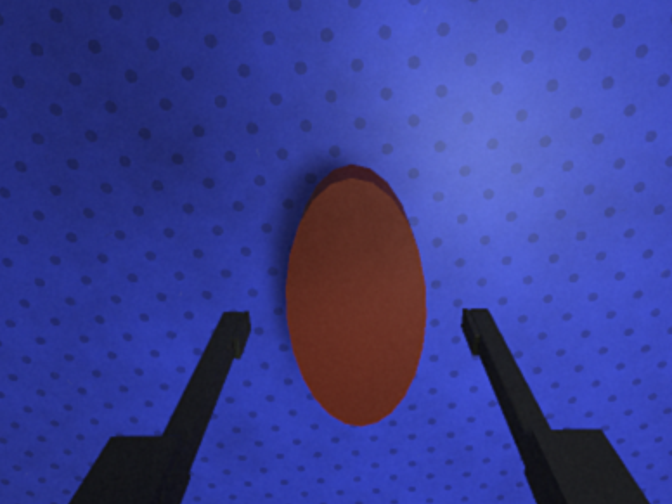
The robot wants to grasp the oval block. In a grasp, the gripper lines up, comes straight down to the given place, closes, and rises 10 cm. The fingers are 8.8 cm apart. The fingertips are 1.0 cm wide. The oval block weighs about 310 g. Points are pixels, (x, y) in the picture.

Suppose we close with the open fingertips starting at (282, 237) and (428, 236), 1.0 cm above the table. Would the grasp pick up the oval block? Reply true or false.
true
